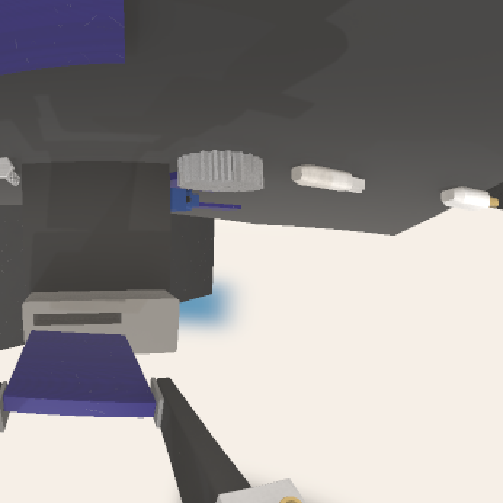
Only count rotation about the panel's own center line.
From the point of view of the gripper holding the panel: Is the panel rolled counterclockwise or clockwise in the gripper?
clockwise
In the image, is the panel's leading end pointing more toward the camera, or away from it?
away
